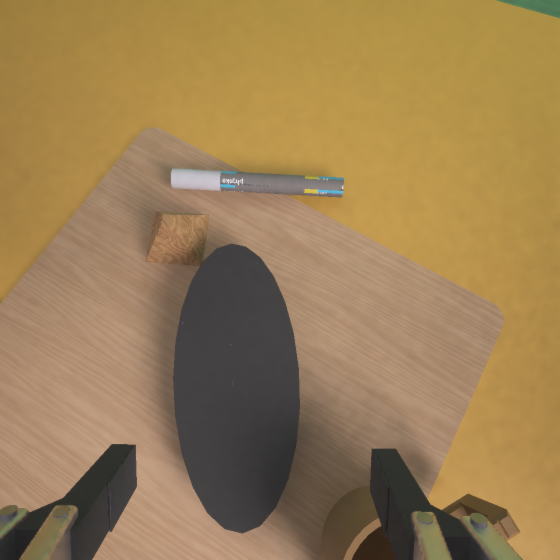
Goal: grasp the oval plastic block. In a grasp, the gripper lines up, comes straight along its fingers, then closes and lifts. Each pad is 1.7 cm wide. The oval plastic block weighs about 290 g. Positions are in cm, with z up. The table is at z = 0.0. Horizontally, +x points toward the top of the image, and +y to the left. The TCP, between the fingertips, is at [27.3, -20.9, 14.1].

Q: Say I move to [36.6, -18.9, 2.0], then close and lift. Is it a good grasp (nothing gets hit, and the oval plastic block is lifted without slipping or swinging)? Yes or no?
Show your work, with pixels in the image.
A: Open fingertips: [176, 306] and [301, 308]
Their height above the table: 2.0 cm
Way in: clear.
The fingers overlap it by 0.9 cm from their tips.
Width at the pads: 7.7 cm
Once gripped, the pads press on it about 10° from head-on.
Weight: about 290 g
Center of mass: [238, 375]
The pads can hold that.
Answer: Yes

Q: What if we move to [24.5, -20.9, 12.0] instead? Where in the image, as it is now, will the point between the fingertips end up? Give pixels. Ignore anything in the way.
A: [254, 537]

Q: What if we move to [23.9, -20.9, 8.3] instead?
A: [259, 531]

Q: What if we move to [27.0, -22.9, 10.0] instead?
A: [300, 463]

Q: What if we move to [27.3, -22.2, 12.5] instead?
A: [286, 463]
